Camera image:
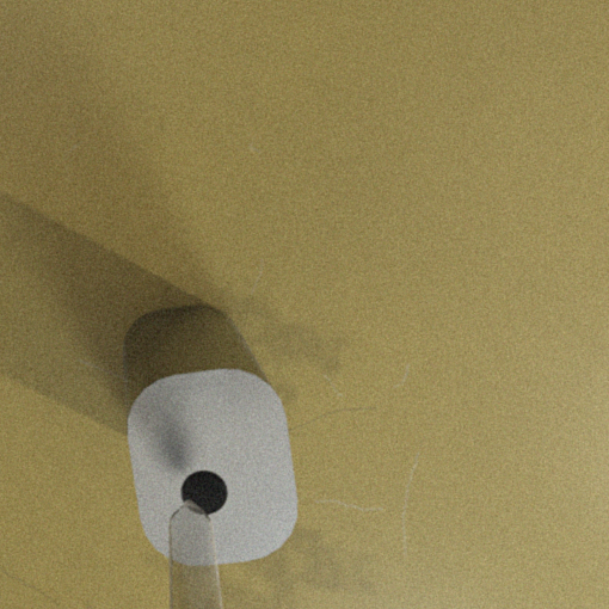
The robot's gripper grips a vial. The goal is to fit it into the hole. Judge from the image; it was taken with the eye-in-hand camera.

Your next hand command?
Tilt the vial's back end 4° right, pivoting on its tip. Move the vial 3.6 mm right and 2.3 mm away from the camera. Then push it straight in.
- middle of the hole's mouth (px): (204, 492)
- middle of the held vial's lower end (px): (189, 504)
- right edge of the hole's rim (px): (227, 488)
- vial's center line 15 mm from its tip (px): (192, 551)
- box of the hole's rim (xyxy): [180, 470, 227, 514]
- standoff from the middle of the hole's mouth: 7.5 mm
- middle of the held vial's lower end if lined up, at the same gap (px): (209, 512)
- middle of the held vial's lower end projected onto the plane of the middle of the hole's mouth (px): (185, 485)
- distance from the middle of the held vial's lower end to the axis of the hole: 4.3 mm
